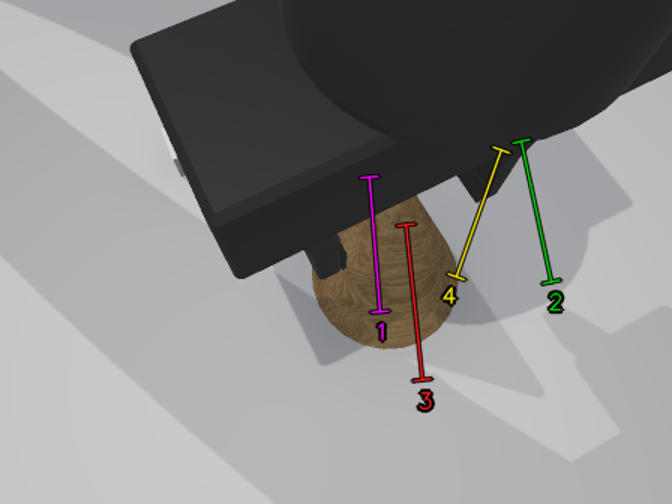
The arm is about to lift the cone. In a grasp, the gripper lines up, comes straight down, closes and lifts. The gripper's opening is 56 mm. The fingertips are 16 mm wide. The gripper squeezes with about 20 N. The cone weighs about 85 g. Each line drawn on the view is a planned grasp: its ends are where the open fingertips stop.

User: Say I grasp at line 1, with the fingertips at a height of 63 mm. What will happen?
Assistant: It's held firmly, and lifts cleanly.
